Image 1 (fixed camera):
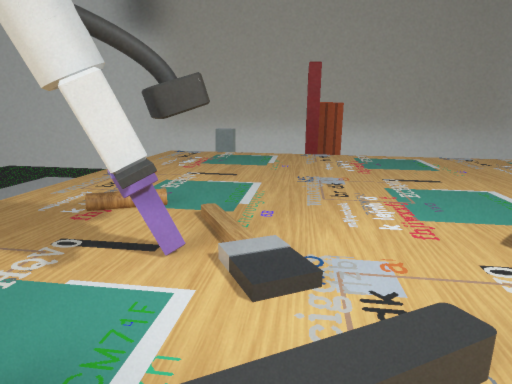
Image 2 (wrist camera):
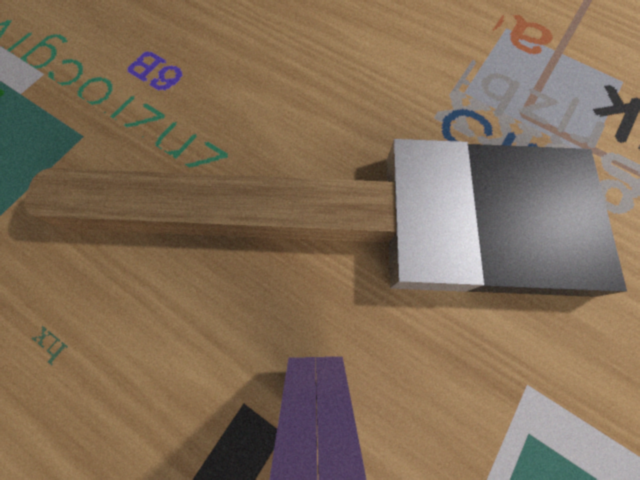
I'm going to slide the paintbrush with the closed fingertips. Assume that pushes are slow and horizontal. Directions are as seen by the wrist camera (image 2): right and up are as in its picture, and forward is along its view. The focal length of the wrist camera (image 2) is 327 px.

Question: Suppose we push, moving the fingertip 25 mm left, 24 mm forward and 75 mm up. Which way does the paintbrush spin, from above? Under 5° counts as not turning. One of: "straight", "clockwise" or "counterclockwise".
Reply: clockwise

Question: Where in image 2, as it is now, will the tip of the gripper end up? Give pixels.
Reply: [249, 156]

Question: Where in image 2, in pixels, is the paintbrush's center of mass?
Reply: [382, 212]

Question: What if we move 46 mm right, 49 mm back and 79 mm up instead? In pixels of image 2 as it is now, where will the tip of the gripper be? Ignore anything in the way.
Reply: [617, 2]
